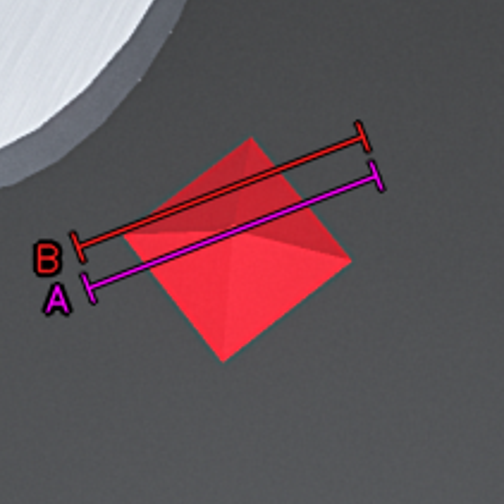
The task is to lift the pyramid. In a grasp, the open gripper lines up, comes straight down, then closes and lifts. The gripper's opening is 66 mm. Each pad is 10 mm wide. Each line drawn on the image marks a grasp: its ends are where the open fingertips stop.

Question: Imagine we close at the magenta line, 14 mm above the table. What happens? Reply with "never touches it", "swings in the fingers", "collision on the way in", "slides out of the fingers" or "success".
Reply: slides out of the fingers
